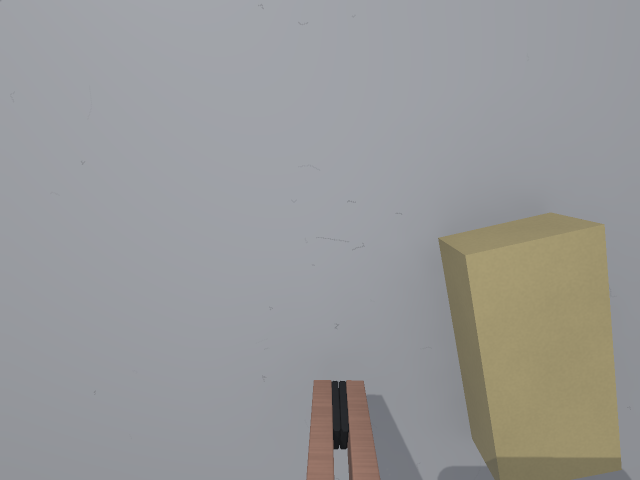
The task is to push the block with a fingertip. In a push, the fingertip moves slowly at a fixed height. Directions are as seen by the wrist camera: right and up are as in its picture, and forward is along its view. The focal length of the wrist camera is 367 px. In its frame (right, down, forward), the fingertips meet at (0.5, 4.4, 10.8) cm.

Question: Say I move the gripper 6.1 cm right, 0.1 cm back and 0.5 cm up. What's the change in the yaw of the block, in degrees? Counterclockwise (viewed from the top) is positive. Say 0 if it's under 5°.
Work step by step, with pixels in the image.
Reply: The push goes from (338, 390) to (547, 375).
In the image, it goes mostly right.
The center of mass is at (526, 350).
The push's line passes below the center of mass.
Pushing right, below the center of mass, turns it counterclockwise.
Answer: 32

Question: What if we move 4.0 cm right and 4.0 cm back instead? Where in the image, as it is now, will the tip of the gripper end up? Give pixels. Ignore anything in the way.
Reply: (565, 479)
